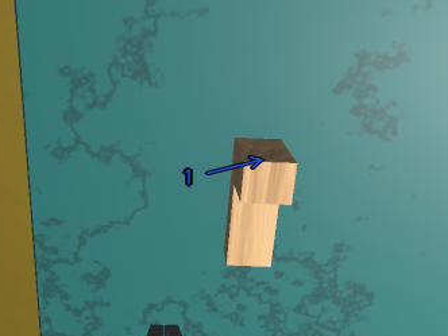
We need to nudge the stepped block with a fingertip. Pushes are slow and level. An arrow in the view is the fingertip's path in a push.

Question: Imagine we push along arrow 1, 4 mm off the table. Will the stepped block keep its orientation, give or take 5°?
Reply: No
